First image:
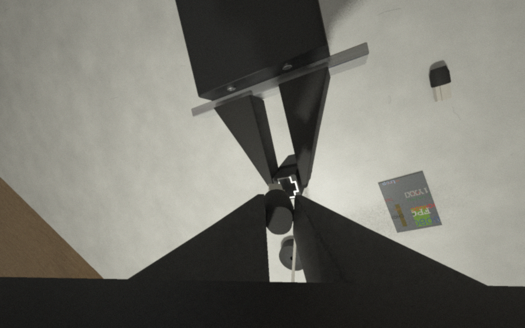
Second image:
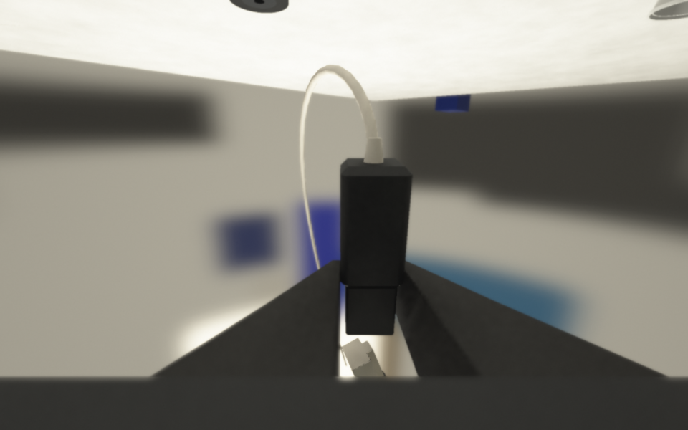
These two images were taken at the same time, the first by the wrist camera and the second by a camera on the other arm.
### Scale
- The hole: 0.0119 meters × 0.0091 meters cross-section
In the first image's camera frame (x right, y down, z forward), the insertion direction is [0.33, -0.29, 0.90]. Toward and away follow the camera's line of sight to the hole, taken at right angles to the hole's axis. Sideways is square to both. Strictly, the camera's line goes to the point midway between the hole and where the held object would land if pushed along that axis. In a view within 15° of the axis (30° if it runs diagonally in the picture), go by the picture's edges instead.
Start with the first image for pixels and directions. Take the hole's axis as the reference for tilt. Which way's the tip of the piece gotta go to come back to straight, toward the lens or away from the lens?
Toward
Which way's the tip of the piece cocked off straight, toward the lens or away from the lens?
Away
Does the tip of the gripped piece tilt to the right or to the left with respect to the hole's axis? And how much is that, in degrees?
Left, 14°
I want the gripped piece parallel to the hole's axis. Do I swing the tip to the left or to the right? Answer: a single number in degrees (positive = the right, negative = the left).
14
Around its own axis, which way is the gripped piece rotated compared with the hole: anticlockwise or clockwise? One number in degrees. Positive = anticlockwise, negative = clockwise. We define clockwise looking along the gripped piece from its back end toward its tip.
-18
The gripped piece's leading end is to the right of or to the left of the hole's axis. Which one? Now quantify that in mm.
Left, 4.4 mm
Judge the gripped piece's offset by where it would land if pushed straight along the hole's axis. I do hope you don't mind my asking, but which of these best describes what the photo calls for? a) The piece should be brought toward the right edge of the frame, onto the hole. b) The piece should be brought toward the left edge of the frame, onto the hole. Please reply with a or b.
a
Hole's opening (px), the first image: [286, 187]
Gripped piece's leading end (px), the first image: [274, 193]
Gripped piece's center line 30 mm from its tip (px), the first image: [279, 218]
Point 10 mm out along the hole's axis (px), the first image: [282, 195]
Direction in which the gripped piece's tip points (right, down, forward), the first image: [0.00, -0.18, 0.98]
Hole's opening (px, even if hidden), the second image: [367, 317]
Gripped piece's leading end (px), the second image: [355, 352]
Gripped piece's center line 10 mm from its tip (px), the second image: [365, 375]
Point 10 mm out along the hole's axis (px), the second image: [366, 342]
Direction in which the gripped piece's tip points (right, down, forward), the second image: [-0.35, -0.89, -0.28]
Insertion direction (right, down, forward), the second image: [0.00, -0.95, -0.33]
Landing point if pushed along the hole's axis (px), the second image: [355, 322]
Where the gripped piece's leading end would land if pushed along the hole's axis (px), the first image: [279, 185]
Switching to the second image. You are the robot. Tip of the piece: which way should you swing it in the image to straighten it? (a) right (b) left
a
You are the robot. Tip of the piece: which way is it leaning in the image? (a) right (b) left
b
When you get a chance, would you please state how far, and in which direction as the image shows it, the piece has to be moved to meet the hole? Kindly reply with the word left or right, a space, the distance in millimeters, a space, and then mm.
right 3.6 mm
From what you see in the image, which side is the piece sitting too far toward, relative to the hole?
The left
